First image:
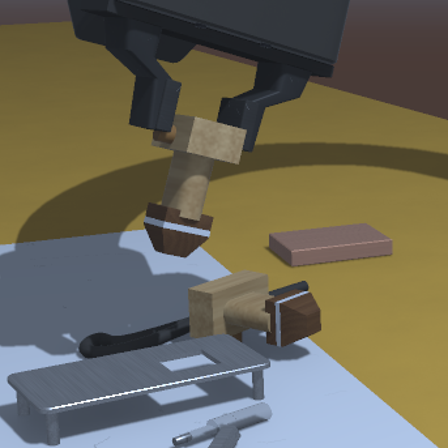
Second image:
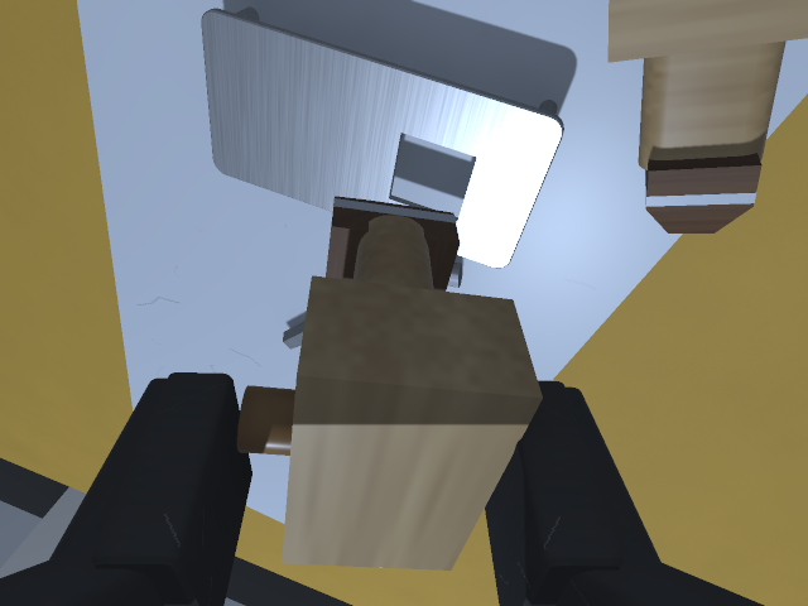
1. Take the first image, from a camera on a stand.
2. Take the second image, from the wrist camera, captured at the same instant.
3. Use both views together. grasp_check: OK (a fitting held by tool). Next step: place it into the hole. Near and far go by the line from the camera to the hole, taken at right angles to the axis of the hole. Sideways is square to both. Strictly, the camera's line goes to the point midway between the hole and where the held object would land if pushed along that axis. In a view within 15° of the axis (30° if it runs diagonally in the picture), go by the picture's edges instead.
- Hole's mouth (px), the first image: (188, 360)
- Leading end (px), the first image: (170, 254)
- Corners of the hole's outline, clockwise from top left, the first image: (154, 358), (201, 349), (221, 363), (173, 372)
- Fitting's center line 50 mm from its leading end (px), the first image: (196, 146)
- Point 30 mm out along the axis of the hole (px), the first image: (184, 297)
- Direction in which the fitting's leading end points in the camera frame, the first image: [-0.22, 0.97, -0.05]
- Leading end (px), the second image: (385, 224)
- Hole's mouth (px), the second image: (430, 179)
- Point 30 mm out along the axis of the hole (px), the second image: (398, 235)
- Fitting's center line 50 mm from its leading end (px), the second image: (389, 414)
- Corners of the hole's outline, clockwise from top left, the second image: (400, 132), (476, 157), (457, 222), (388, 198)
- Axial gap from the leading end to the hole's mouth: 46.5 mm
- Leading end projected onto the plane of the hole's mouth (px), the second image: (441, 132)
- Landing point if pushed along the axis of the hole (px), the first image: (175, 352)
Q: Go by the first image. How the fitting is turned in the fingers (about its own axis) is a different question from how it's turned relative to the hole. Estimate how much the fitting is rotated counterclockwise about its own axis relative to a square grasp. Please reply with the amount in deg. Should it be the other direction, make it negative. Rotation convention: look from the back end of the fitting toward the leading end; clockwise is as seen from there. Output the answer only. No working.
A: -7
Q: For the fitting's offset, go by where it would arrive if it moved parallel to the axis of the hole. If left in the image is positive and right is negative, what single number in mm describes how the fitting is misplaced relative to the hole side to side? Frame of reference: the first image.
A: +5.3 mm
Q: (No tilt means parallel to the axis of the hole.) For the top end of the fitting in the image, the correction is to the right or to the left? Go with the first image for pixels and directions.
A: left
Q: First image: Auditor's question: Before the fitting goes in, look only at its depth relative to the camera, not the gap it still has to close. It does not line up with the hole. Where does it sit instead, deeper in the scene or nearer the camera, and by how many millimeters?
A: Deeper in the scene, 13.8 mm
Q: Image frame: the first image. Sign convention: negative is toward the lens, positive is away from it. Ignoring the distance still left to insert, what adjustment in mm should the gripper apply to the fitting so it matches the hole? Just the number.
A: -13.8
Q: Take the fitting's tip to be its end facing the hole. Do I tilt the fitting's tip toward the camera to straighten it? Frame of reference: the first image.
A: No.
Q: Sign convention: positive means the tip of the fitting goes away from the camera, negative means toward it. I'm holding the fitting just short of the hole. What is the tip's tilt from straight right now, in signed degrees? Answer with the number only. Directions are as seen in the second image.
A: 11
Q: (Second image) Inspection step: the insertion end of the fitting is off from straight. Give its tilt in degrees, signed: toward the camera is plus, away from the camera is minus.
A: -11°
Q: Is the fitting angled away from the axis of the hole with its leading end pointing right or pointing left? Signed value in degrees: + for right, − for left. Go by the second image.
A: -17
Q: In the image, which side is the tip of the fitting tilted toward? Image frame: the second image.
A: Left
